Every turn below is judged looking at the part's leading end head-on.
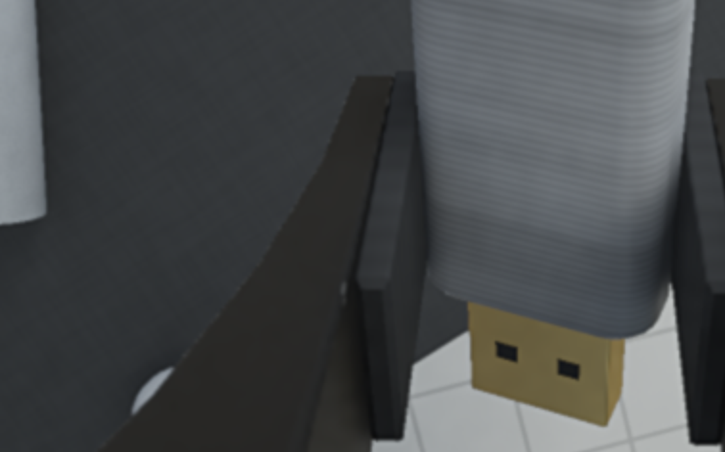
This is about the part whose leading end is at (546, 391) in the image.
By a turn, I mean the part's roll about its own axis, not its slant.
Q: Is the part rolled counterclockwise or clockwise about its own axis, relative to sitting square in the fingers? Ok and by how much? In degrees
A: counterclockwise, 20.5°
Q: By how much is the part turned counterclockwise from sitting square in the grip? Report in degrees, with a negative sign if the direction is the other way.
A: +20.5
